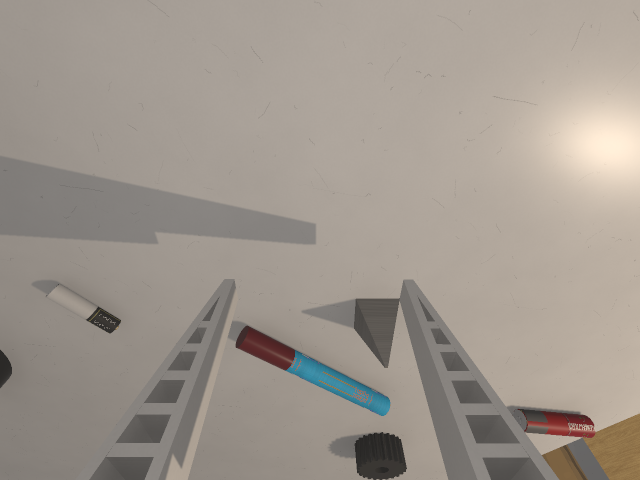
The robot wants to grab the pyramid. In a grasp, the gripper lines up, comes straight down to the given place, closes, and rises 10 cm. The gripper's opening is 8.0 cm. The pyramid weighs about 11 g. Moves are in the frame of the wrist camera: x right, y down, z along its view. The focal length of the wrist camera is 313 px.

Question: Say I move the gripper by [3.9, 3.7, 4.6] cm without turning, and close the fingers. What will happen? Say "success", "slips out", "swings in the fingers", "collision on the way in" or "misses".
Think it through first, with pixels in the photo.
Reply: Open fingertips: [318, 335] and [444, 336]
Their height above the table: 2.0 cm
Way in: clear.
The fingers overlap it by 2.1 cm from their tips.
Width at the pads: 1.5 cm
Once gripped, the pads press on it about 20° from head-on.
Weight: about 11 g
Center of mass: [378, 326], 0.2 cm horizontally from the middle of where it's gripped
The pads can hold that.
Answer: success

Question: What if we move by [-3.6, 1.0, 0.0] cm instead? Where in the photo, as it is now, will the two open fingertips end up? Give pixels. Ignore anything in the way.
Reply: [161, 310] and [326, 310]

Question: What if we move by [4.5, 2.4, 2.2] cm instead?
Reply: [328, 326] and [472, 326]

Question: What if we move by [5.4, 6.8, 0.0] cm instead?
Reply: [346, 429] and [511, 429]
